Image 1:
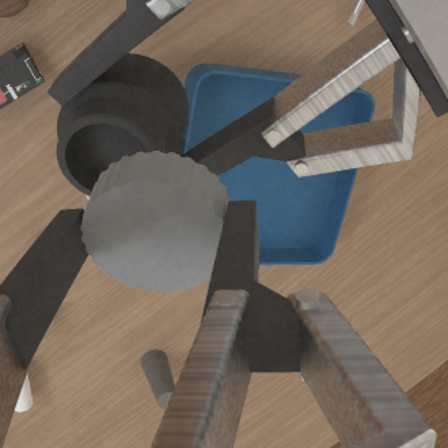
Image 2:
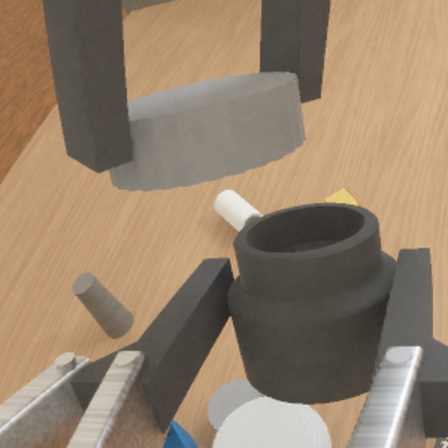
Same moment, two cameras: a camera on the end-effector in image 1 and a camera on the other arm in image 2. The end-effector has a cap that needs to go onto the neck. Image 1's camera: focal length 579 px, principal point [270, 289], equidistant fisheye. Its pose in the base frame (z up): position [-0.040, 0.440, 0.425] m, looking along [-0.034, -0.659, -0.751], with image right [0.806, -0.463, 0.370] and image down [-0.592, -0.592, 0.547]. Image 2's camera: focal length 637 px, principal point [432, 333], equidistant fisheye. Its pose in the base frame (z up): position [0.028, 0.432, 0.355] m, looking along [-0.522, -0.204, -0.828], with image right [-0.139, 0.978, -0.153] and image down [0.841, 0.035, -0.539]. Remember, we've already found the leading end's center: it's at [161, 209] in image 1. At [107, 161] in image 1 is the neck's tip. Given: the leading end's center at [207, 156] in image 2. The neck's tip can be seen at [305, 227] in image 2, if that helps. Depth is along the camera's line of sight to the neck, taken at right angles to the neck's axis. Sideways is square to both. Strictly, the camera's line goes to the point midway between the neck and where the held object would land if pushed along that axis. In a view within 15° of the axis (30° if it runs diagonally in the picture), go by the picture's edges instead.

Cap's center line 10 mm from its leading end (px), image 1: [156, 234]
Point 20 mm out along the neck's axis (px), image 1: [91, 201]
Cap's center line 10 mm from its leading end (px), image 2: [198, 108]
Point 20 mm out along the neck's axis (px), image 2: [292, 144]
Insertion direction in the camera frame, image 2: [0.06, 0.85, 0.52]
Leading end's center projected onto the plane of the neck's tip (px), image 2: [229, 262]
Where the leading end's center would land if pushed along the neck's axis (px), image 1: [174, 160]

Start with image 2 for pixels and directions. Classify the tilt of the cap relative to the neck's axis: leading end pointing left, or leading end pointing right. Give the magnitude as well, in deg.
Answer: Right, 1°

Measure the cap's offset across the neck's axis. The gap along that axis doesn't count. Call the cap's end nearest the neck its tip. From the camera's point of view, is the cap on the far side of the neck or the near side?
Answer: The near side
